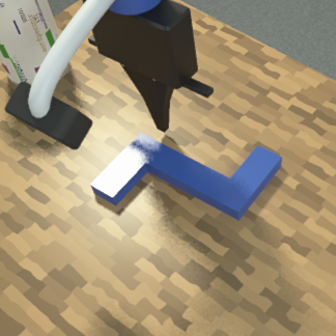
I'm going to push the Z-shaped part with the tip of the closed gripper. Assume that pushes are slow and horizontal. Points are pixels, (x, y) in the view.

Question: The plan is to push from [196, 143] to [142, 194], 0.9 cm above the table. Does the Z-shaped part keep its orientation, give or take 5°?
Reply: No
